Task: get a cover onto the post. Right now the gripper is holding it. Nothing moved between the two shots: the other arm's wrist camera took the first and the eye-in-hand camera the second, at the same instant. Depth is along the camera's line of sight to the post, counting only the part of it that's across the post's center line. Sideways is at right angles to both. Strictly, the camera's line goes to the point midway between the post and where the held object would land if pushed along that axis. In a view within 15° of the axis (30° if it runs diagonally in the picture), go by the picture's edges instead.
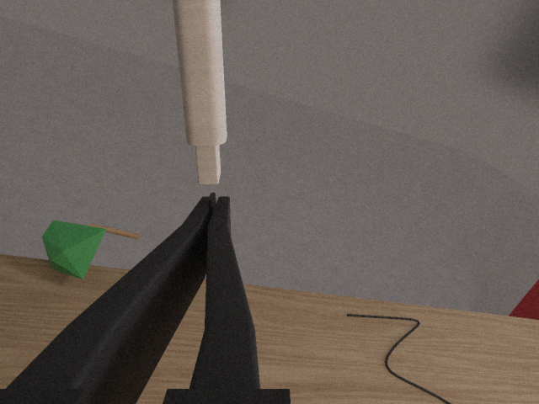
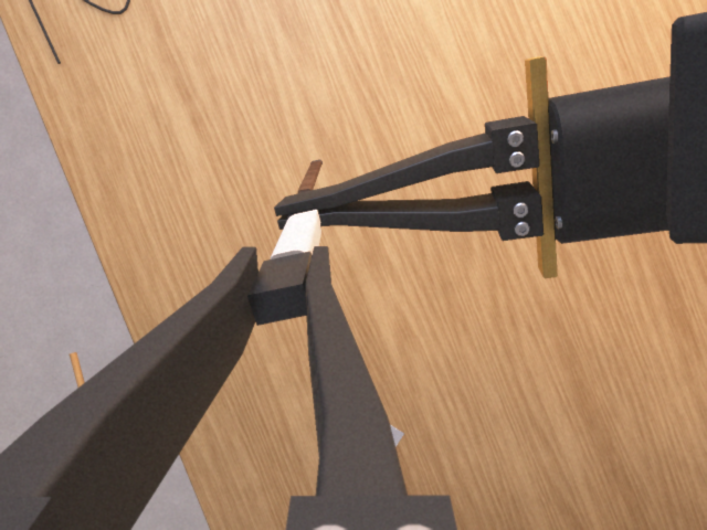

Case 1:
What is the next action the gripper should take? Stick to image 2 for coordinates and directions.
Roll the cover 2° clockwise, as seen from its tail end. Move the cover 5.4 mm left and 4.5 mm to the far side. Then slide it straight on.
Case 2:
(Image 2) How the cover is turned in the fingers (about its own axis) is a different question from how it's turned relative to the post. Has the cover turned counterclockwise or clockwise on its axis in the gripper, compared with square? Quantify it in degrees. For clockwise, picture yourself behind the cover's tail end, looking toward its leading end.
Counterclockwise, 12°
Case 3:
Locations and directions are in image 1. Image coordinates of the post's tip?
(212, 196)
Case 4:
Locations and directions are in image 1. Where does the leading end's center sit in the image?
(210, 178)
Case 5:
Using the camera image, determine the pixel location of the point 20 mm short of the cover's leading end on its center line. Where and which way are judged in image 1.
(205, 116)
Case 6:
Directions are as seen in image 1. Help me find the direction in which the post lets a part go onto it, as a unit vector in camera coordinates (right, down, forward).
[0.00, 0.89, 0.45]
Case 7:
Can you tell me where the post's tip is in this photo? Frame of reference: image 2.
(293, 218)
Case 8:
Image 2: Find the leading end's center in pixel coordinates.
(307, 219)
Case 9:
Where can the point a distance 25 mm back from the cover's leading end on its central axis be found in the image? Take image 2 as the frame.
(301, 237)
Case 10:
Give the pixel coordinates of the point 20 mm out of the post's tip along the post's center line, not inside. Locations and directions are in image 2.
(288, 231)
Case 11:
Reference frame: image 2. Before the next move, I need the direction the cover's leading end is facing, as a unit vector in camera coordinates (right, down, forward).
[0.00, -0.35, 0.94]
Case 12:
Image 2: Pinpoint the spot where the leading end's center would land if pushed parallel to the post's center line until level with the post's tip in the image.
(309, 212)
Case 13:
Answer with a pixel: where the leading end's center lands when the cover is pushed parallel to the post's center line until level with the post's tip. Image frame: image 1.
(212, 205)
